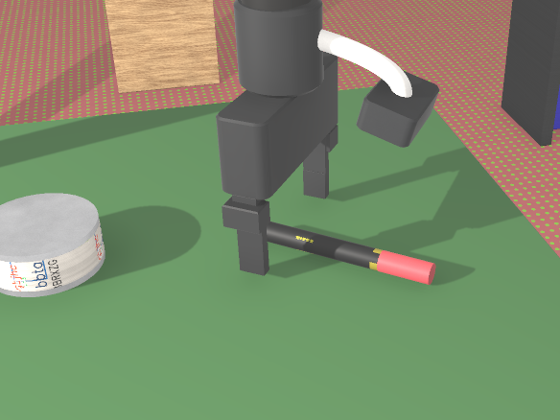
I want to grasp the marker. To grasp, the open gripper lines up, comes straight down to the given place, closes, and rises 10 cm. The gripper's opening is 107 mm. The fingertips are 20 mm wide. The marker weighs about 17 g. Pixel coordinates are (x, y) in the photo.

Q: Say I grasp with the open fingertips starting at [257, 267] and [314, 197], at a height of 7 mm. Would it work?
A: Yes
